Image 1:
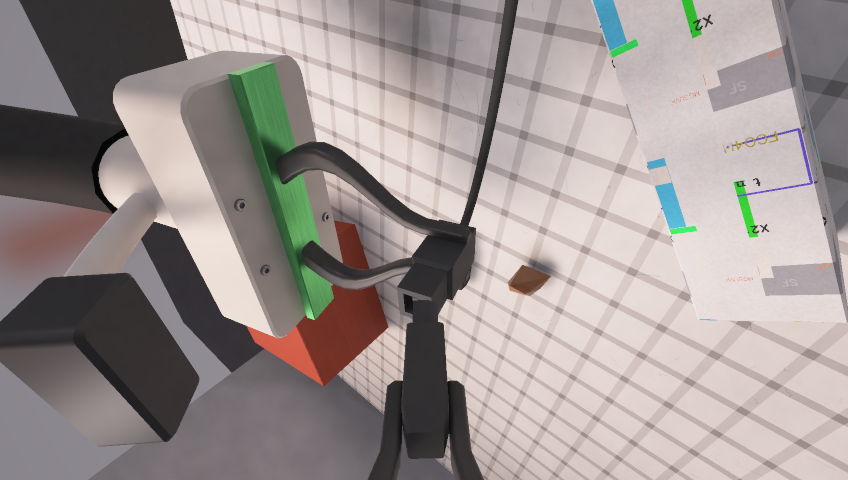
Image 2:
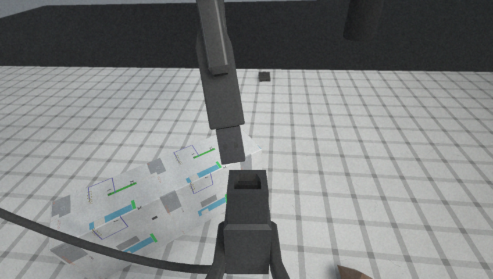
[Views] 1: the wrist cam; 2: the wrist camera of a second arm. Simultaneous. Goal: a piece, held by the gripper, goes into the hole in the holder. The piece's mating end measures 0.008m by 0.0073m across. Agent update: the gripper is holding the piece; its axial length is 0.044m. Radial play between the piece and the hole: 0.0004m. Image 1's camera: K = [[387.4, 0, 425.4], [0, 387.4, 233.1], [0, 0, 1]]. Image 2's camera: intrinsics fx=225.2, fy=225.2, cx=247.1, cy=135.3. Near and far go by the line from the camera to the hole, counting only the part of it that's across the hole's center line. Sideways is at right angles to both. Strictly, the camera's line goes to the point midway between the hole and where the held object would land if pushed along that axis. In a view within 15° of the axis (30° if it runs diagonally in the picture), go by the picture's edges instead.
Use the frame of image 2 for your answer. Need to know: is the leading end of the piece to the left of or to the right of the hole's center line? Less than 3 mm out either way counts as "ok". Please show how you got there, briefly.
Leading end at (234, 161), hole at (247, 180)
Gap along the axis ≈ 3.8 mm
Pushed straight in, it lands at (234, 170)
Its miss has a component of 12.9 px left
Scale that way ≈ 2.93 px/mm
Offset = 12.9 / 2.93 = 4.4 mm
Answer: left
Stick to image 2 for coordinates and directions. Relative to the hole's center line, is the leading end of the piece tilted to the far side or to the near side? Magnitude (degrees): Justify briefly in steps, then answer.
If it were straight, the piece would be seen about 56° from end-on
It's seen about 81° from end-on
Its back end leans 81 - 56 = 25° to the far side, so its leading end points to the near side
Answer: near side, 25°
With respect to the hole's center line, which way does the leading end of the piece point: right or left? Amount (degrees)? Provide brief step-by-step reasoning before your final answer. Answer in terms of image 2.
Leading end at (234, 161)
20 mm back along its center line: (224, 103)
If it were straight, that would be at (232, 106)
The difference has a component of 9.2 px left
At about 3.11 px/mm, that's 9.2 / 3.11 = 3.0 mm
Its back end leans asin(3.0 / 20) = 9° that way, so its leading end points right
Answer: right, 9°
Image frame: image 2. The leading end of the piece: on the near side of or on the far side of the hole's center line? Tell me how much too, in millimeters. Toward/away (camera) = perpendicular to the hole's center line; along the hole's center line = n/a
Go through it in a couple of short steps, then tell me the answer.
Image 2: leading end at (234, 161), hole at (247, 180)
Image 1: leading end at (425, 310), hole at (414, 306)
Let g be the gap along the axis, d the offset away from image 2's camera, and s the offset to the right in image 2
s ≈ -4.4 mm
In image 2 it looks 6.6 mm out along the axis: 0.78 g + 0.63 d + 0.02 s = 6.6
In image 1 it looks -0.8 mm out along the axis: 0.81 g - 0.26 d + 0.53 s = -0.8
Solving: g = 3.8 mm, d = 5.9 mm
Answer: far side, 5.9 mm
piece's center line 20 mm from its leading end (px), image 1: (425, 358)
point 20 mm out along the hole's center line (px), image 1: (384, 353)
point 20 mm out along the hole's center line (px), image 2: (247, 126)
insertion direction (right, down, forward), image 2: [0.00, 0.88, 0.47]
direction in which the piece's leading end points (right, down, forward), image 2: [0.16, 0.99, 0.05]
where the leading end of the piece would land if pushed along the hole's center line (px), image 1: (430, 301)
